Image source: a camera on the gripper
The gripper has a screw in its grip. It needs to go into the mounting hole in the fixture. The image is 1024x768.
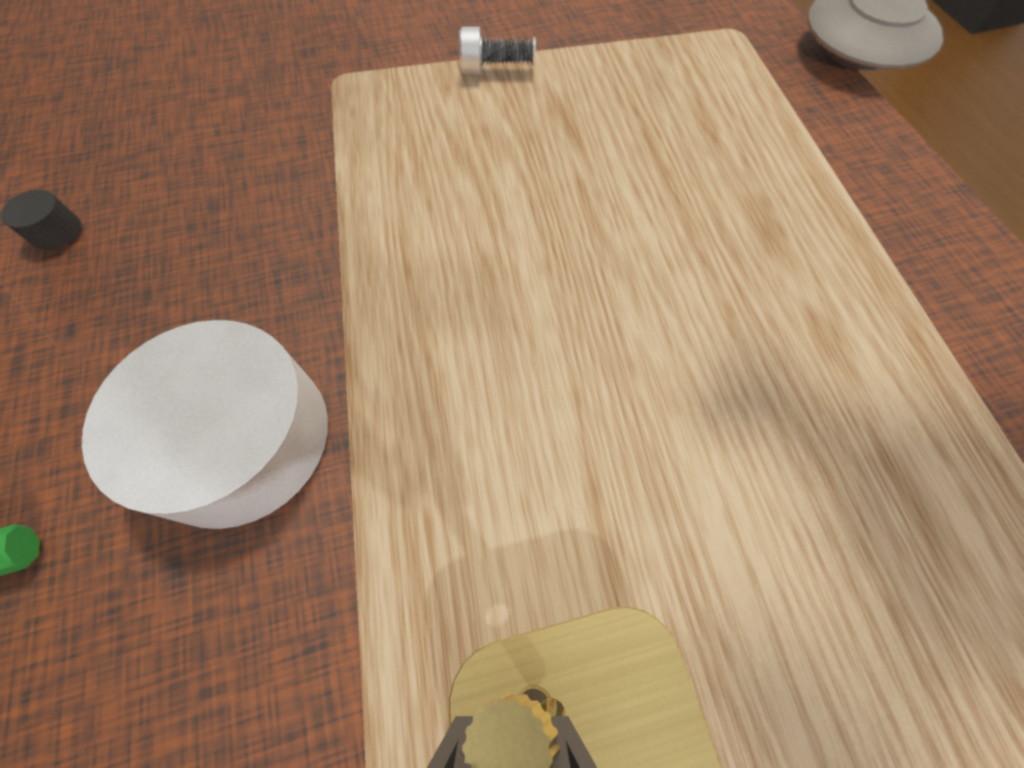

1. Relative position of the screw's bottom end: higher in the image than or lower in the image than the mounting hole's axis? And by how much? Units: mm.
0.1 mm higher
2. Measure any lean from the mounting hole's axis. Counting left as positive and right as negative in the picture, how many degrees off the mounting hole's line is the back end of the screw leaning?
16°
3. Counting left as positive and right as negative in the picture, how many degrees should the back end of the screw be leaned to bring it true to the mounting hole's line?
-16°
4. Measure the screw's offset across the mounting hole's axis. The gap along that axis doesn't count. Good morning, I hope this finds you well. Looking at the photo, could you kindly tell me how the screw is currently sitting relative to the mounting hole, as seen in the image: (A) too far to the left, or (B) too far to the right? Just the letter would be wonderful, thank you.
B
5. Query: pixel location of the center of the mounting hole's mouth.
(533, 708)
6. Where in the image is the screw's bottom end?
(553, 713)
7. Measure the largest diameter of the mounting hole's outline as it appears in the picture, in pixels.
39
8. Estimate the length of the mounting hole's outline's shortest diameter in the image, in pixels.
33
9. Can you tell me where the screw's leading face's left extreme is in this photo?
(539, 712)
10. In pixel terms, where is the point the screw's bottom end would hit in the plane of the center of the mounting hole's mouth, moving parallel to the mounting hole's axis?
(550, 708)
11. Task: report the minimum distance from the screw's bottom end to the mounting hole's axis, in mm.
3.9
